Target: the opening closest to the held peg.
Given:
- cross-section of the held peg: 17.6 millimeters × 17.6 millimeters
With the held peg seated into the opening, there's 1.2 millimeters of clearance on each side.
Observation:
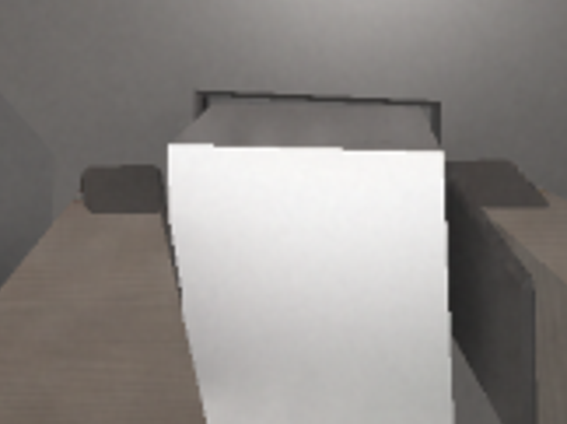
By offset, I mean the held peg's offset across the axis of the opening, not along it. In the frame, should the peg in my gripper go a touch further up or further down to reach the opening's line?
down
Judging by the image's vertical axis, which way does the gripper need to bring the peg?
Down
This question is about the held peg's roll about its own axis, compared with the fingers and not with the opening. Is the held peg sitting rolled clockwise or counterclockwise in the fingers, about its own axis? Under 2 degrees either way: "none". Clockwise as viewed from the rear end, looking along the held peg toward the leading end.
none
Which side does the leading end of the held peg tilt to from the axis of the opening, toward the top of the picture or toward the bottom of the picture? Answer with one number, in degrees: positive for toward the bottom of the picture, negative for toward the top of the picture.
3
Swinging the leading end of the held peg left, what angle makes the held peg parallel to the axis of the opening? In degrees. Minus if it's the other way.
-1
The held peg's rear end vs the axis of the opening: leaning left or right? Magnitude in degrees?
right, 1 degree
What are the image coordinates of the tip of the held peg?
x=318, y=214
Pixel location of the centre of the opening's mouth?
x=316, y=222
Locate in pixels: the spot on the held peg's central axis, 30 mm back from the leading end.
x=308, y=283
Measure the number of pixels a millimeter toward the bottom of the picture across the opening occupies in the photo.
12.2
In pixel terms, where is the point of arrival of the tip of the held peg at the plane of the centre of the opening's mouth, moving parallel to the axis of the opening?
x=319, y=208
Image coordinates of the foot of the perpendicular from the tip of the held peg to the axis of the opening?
x=315, y=228
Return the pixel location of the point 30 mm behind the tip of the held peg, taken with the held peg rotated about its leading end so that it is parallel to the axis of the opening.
x=303, y=309
